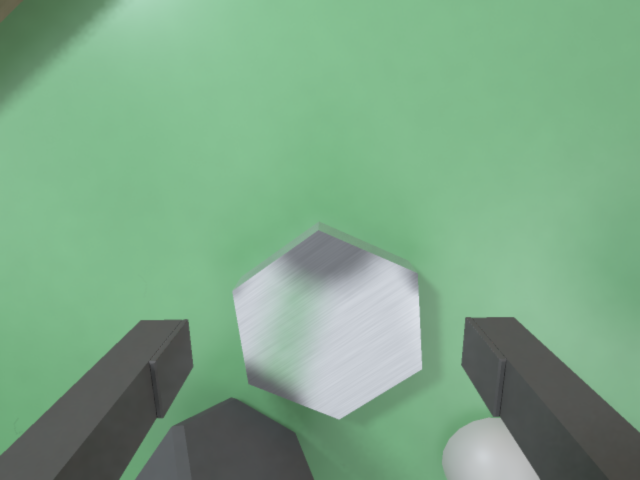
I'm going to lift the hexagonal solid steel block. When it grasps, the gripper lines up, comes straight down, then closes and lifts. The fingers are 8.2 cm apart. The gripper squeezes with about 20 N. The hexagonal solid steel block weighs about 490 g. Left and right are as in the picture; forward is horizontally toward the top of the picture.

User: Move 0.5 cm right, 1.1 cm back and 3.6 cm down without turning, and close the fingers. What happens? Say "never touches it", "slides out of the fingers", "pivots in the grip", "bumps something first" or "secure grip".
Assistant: secure grip
